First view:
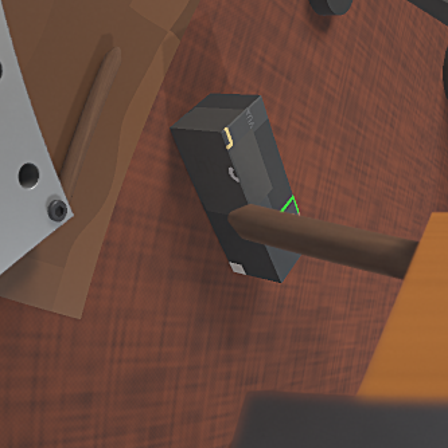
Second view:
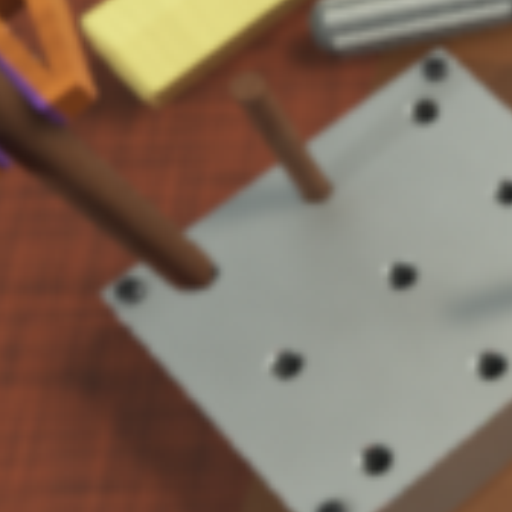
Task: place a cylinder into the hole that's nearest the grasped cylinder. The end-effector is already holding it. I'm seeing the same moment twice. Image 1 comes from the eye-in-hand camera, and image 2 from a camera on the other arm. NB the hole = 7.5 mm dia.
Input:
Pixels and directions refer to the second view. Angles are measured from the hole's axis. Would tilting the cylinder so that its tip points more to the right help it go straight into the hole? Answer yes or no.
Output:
no

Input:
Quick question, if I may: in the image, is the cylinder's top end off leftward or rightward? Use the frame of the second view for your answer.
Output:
It is off 2.8° leftward.

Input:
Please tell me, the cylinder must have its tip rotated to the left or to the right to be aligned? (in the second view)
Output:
To the left.

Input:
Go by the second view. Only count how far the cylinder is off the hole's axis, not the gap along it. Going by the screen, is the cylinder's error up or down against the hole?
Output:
The error is down on the screen.

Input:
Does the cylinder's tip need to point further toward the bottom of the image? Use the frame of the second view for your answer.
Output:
Yes

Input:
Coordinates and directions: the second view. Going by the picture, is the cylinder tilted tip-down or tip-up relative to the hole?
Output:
tip-up

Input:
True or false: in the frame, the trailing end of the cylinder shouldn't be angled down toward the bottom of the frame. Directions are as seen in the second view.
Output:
True
